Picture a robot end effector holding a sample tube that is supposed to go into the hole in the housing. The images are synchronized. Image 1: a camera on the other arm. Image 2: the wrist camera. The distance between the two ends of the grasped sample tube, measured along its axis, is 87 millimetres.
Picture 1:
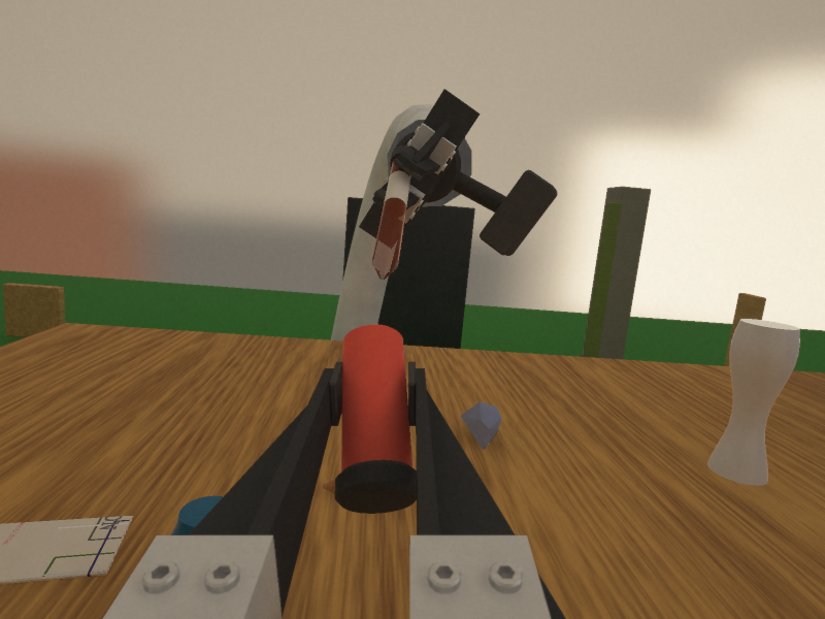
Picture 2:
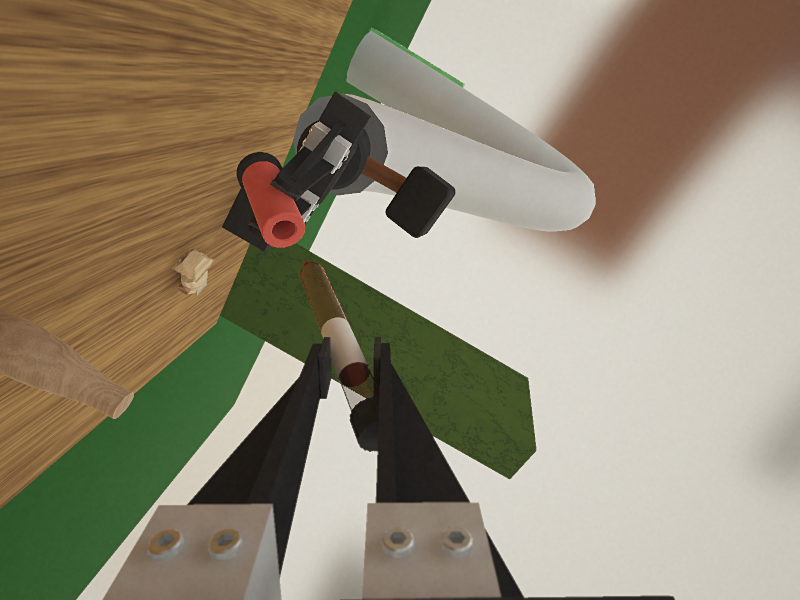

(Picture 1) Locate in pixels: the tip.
(382, 277)

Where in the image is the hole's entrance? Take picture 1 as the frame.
(373, 341)

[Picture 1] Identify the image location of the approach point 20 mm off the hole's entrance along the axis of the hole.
(371, 289)

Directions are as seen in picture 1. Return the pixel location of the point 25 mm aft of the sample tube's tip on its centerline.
(390, 234)

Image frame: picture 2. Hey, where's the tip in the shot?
(307, 262)

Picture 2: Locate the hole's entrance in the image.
(284, 231)

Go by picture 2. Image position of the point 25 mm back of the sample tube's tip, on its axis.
(322, 298)

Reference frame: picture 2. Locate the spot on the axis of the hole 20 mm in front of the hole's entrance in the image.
(297, 262)

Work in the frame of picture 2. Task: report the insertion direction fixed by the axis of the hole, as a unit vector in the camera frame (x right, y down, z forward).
[-0.40, -0.69, 0.61]

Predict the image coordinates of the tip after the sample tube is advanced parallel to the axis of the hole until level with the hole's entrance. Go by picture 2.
(290, 224)

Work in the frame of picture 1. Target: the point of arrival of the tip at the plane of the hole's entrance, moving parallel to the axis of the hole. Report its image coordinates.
(385, 339)

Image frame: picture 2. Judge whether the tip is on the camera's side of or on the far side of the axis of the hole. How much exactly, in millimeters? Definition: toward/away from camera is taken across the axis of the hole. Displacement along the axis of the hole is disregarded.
1.8 mm to the camera's side

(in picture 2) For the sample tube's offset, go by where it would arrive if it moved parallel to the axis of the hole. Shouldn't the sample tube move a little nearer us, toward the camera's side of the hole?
No

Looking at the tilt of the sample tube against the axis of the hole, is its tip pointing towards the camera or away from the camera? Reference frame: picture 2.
Away

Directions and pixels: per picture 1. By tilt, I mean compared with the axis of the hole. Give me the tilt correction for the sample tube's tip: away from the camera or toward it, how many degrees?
Away from the camera, 10°
